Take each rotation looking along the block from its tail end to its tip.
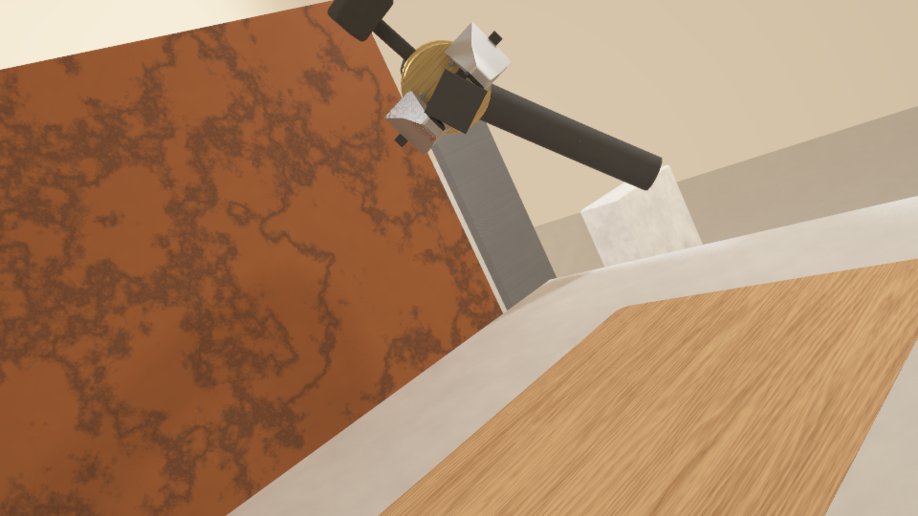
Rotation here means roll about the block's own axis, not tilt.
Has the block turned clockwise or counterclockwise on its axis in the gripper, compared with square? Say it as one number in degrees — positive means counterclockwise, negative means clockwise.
-17
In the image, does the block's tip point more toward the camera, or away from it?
toward
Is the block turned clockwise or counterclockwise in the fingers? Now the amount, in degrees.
17° clockwise
